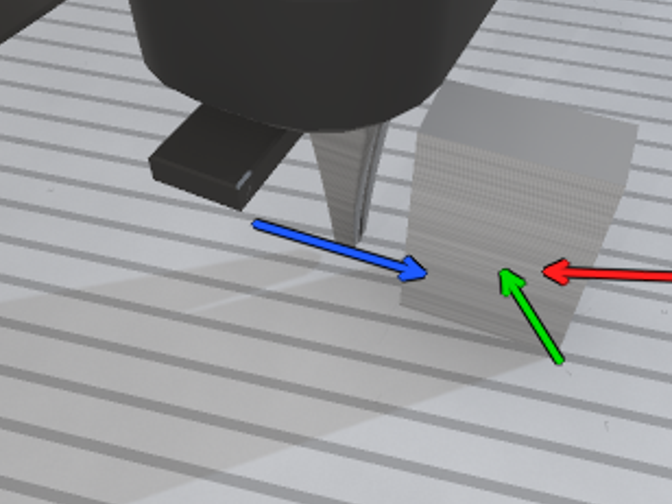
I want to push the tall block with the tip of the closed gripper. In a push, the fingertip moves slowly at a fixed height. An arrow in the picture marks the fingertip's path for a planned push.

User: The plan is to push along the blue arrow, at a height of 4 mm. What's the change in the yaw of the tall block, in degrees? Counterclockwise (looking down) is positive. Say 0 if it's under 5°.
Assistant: 0

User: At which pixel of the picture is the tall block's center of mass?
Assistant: [504, 226]
